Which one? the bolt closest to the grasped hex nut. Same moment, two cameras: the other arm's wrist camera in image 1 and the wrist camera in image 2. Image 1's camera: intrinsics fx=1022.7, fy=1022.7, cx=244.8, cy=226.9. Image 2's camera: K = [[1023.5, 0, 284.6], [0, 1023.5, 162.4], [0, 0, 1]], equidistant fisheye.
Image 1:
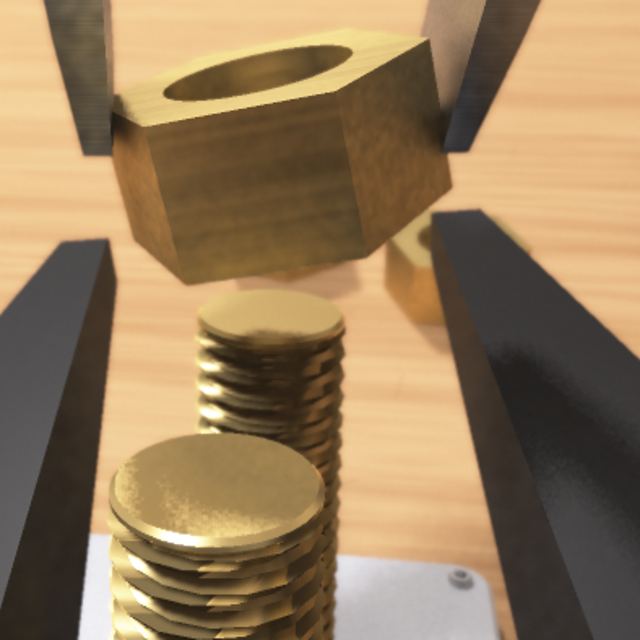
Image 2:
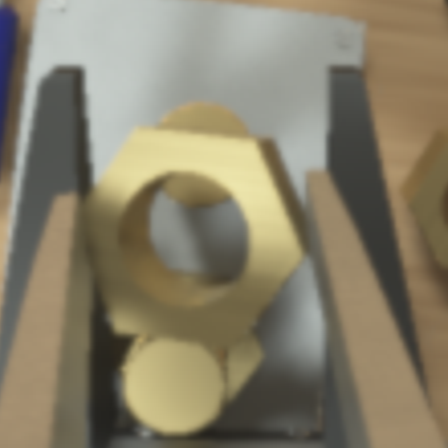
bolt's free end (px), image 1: (270, 312)
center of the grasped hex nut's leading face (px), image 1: (289, 217)
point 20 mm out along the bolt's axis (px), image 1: (273, 159)
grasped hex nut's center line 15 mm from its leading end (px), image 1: (261, 89)
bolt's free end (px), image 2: (201, 155)
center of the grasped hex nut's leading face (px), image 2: (209, 225)
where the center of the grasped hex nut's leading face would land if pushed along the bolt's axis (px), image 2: (210, 221)
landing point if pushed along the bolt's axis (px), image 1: (286, 348)
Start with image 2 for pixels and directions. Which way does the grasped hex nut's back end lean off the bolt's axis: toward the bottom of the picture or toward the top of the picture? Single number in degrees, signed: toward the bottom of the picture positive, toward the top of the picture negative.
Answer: +4.1
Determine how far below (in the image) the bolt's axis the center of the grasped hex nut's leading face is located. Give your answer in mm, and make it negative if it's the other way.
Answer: +12.2
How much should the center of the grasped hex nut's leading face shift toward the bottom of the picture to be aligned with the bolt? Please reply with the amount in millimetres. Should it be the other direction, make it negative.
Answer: -12.2
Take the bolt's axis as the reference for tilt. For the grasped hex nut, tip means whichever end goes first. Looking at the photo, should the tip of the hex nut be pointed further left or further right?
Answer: It should be pointed further left.
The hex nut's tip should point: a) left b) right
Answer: a
